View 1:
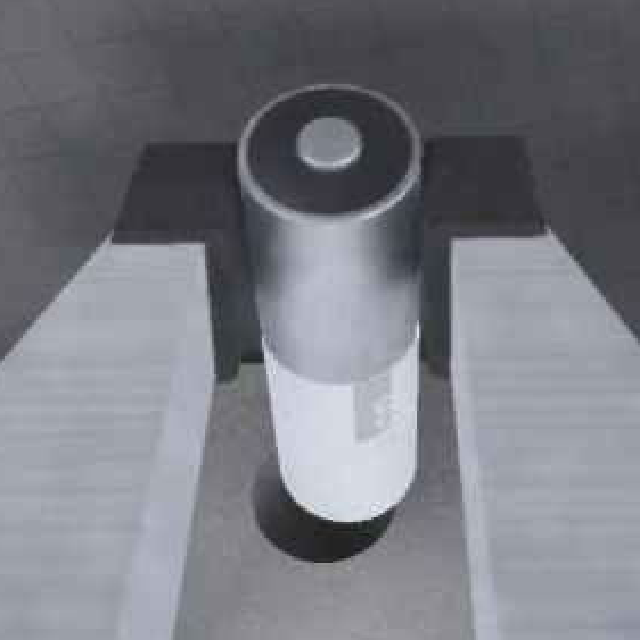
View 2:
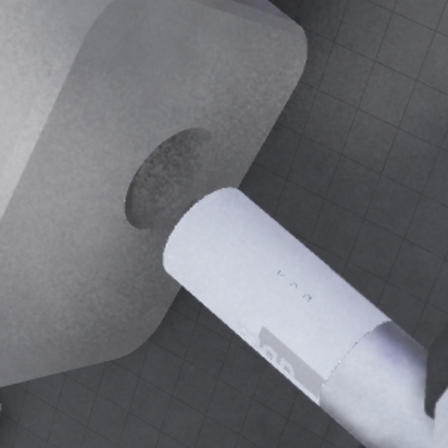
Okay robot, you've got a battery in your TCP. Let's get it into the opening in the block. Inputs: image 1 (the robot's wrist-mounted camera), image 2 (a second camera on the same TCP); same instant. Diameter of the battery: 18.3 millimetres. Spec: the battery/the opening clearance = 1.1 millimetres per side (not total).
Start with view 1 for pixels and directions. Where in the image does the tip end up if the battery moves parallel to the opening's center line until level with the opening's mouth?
(350, 492)
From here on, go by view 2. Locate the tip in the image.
(203, 231)
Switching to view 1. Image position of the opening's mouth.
(324, 494)
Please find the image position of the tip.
(348, 460)
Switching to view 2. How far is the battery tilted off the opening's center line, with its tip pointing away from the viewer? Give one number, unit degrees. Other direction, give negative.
1
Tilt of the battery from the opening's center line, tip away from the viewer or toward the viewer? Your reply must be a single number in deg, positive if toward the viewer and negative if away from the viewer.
-1
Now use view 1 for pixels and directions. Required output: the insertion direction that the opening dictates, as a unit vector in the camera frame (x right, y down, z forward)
[0.03, 0.63, 0.78]
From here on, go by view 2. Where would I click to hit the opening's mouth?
(172, 179)
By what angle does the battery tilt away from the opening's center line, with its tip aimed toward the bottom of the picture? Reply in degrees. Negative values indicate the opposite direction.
0
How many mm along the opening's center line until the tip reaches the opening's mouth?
9.3 mm
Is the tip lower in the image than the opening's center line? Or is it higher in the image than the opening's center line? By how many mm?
lower, 3.2 mm
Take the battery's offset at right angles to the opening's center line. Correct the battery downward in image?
No
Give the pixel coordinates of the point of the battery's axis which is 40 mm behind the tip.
(379, 383)
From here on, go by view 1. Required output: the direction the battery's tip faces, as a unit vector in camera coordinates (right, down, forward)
[0.03, 0.62, 0.79]
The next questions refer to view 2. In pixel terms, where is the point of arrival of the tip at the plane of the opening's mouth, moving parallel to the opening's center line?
(163, 197)
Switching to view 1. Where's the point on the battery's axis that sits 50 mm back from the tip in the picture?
(334, 239)
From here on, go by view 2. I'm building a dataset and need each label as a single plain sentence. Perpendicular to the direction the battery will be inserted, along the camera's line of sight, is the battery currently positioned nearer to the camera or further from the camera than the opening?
It is positioned further from the camera.
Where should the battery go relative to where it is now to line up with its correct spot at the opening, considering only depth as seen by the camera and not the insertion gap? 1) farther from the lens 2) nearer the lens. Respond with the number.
2
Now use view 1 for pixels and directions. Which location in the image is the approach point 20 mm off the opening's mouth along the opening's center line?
(317, 422)
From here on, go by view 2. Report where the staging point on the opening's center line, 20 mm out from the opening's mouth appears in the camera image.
(259, 253)
